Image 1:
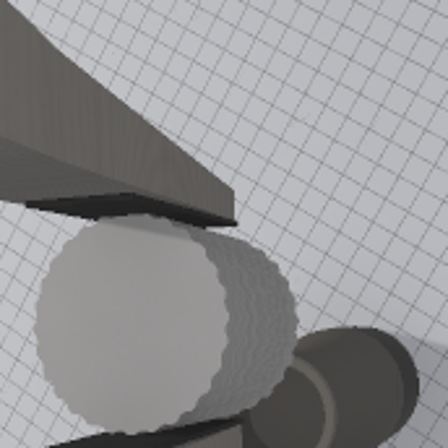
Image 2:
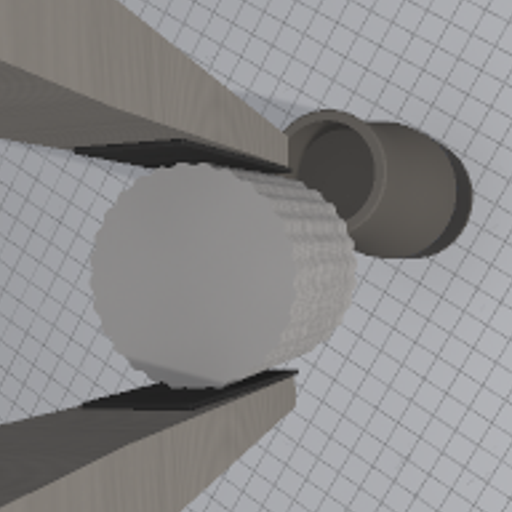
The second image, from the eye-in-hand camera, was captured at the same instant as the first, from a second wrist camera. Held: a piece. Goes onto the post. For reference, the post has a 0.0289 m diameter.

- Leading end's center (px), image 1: (214, 325)
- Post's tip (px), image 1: (276, 415)
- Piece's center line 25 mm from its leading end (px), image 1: (143, 323)
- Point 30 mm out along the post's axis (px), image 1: (220, 435)
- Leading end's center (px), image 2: (268, 268)
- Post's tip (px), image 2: (324, 173)
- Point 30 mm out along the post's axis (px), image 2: (267, 156)
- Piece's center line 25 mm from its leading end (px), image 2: (204, 275)
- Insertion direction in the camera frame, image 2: [0.26, 0.00, 0.96]
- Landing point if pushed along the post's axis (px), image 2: (328, 267)
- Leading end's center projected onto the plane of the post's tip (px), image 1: (272, 323)
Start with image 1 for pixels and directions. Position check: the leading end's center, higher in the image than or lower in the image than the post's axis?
Higher
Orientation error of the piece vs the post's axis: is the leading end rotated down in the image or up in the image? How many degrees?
Down, 2 degrees
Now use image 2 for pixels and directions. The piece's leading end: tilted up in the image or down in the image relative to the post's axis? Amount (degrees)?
Up, 2 degrees
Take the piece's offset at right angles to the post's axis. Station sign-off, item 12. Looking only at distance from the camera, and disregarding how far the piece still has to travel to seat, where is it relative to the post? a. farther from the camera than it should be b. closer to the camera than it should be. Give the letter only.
b
